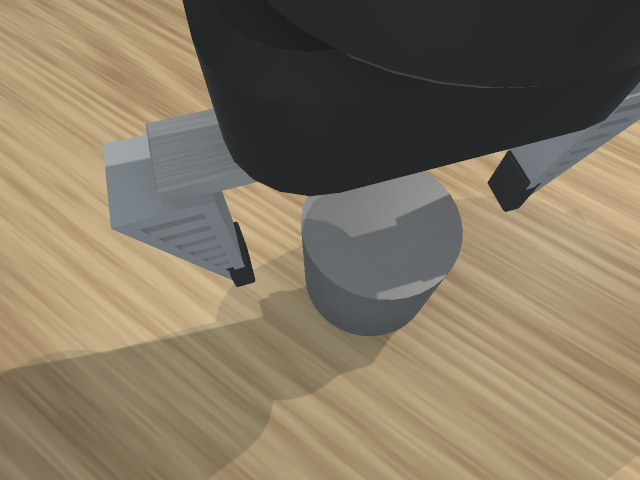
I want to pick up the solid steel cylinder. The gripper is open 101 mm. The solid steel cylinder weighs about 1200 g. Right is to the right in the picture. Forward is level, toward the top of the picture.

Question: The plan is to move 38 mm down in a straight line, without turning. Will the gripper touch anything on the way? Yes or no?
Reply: No
